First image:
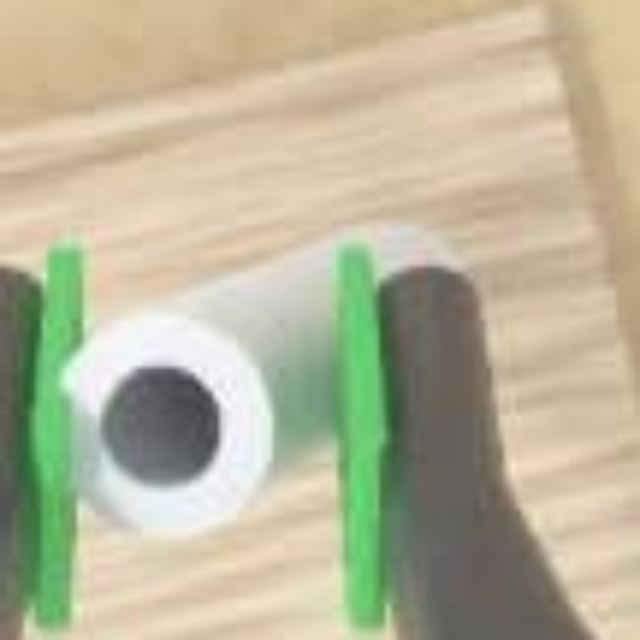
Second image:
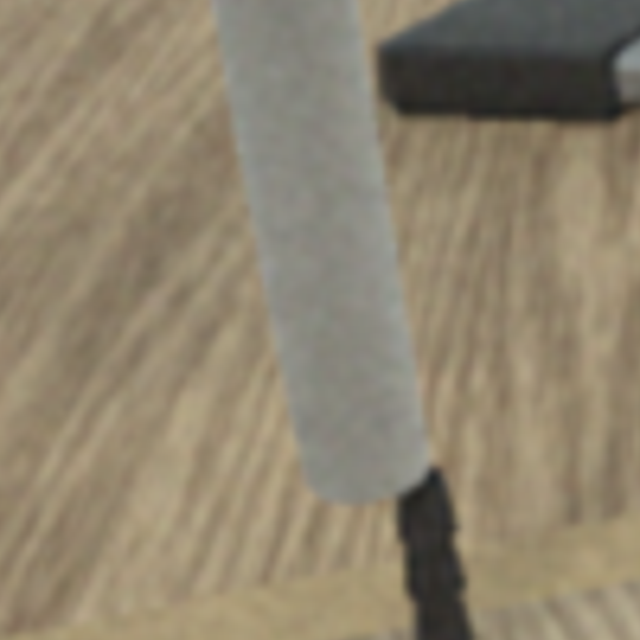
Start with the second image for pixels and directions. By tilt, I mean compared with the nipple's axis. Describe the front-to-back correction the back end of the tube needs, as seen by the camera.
Leaning away from the camera

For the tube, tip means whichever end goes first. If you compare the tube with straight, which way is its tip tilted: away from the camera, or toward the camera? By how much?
Away from the camera, 7 degrees

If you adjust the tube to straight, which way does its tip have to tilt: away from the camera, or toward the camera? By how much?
Toward the camera, 7 degrees

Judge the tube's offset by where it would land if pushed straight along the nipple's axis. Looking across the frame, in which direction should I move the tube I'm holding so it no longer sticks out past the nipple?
To the right.

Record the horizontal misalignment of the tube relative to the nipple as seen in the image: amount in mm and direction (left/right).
3 mm left

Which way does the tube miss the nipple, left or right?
left
